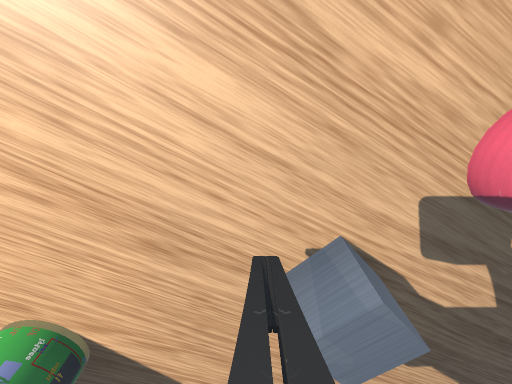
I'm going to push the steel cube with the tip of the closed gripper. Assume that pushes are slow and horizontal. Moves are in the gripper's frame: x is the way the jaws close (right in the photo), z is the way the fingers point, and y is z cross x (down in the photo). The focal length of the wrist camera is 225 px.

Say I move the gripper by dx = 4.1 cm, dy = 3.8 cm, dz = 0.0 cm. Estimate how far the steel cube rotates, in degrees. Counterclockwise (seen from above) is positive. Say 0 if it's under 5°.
0

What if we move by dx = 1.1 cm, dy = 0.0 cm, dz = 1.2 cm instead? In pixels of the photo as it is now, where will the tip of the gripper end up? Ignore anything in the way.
(285, 243)

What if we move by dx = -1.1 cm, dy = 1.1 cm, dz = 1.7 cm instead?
(241, 252)
